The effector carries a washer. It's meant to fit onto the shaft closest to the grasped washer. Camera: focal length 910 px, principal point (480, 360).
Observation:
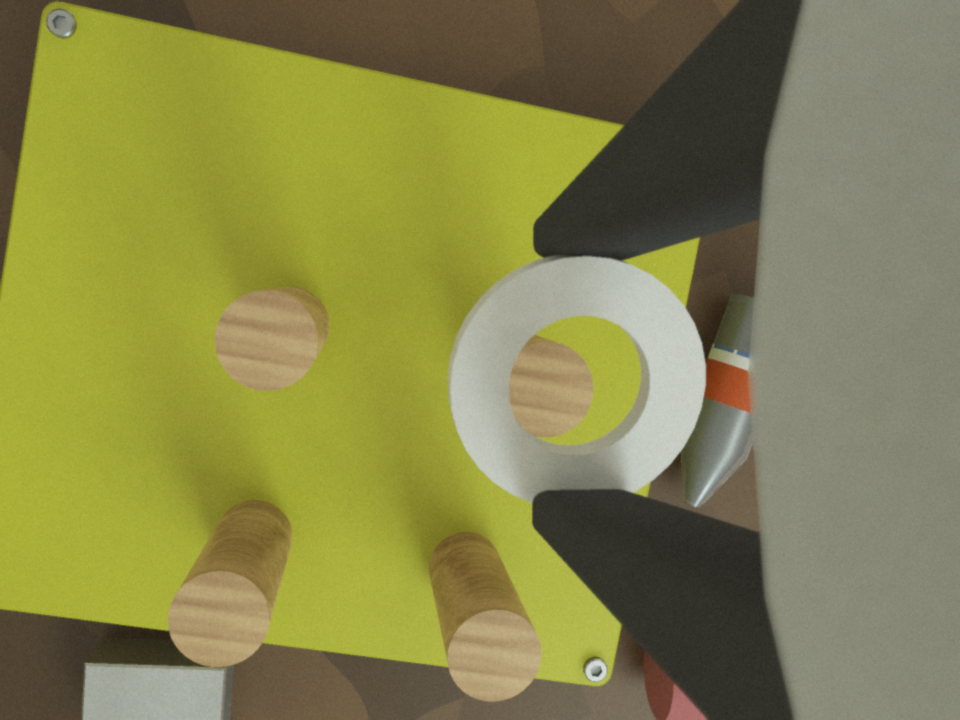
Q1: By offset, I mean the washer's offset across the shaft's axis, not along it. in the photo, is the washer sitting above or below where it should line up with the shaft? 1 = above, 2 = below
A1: 1
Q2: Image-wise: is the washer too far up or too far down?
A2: Too far up
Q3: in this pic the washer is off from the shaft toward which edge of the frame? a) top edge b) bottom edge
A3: a
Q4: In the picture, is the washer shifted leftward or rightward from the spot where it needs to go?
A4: It's shifted leftward.
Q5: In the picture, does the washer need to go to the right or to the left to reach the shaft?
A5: It needs to go to the right.
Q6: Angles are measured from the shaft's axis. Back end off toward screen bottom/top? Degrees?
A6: Toward screen bottom, 8.4°
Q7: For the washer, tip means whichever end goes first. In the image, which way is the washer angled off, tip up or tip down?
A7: Tip up
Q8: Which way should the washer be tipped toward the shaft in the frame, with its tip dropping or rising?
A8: dropping
